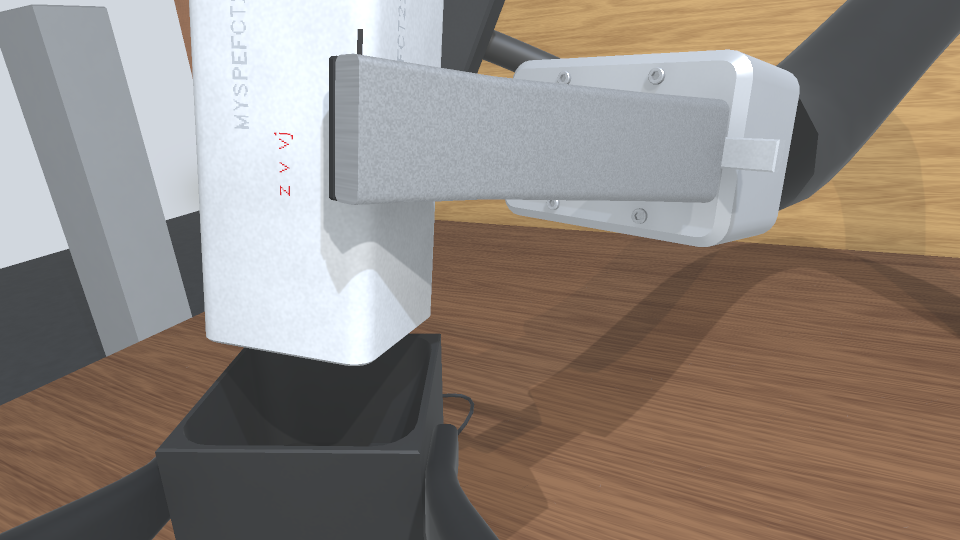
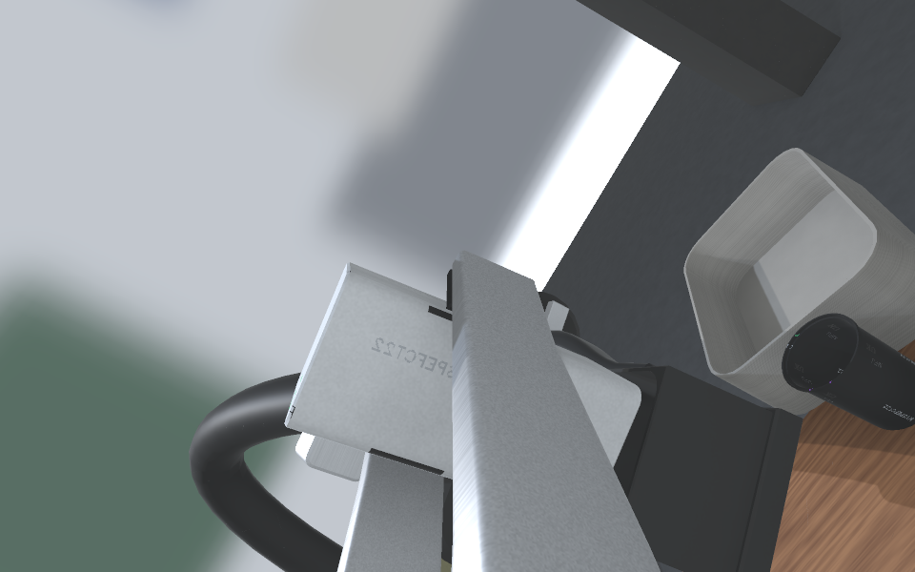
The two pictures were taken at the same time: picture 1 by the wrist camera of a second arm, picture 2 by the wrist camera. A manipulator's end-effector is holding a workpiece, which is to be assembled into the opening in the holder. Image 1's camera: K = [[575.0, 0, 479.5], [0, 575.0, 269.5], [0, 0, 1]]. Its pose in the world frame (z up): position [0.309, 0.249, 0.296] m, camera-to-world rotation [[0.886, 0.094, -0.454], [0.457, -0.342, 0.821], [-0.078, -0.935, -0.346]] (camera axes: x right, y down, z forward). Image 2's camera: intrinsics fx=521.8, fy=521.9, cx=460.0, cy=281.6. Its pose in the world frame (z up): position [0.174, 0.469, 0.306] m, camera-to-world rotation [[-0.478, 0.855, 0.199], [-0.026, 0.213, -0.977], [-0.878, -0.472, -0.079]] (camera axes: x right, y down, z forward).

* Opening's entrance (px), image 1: (322, 381)
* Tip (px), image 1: (327, 326)
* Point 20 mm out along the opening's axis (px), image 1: (313, 294)
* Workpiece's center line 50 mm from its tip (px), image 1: (327, 89)
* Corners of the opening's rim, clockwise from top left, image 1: (259, 334), (434, 335), (412, 446), (167, 444)
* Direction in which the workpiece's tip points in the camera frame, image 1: [-0.06, 0.97, 0.23]
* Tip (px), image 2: (585, 431)
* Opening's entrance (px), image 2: (600, 440)
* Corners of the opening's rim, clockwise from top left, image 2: (591, 373), (663, 370), (614, 536), (550, 498)
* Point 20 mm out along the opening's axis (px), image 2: (541, 415)
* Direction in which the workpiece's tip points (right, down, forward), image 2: [0.90, 0.37, 0.23]
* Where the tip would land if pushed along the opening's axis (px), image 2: (613, 443)
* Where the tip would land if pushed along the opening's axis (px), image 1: (331, 362)

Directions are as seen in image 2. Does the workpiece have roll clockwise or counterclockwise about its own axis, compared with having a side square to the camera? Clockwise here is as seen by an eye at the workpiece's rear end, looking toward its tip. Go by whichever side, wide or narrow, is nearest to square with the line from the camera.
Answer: Clockwise

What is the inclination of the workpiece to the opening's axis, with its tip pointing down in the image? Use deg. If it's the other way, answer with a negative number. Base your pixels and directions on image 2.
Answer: -2.9

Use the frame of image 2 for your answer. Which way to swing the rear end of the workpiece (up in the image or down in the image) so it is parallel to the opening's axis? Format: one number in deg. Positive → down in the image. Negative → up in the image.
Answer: -2.9

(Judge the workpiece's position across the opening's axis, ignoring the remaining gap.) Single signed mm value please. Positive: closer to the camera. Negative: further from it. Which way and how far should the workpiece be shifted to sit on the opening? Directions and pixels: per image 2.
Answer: -7.9

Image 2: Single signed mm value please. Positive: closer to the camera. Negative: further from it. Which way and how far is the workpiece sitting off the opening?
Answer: 7.9

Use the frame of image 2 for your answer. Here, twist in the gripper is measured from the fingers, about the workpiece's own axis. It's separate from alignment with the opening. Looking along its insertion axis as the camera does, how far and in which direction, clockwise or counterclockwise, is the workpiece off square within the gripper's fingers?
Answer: It's 27.7° counterclockwise off square in the fingers.

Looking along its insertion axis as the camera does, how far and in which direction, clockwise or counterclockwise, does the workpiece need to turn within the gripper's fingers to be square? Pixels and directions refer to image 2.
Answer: It needs to turn 27.7° clockwise in the fingers.

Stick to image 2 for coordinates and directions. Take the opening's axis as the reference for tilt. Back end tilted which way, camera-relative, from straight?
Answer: Toward the camera.

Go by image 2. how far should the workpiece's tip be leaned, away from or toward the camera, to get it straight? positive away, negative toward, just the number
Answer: -7.3°

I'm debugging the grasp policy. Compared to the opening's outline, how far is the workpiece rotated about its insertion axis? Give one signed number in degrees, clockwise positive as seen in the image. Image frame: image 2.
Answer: 15.3°

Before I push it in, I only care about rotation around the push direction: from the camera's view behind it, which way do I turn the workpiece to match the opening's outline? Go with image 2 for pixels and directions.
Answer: Counterclockwise

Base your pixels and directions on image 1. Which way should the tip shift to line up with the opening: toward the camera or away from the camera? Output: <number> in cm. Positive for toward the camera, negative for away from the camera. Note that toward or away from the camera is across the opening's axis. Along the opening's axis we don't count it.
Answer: 0.76

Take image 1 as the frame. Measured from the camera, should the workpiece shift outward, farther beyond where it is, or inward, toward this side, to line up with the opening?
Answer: Inward
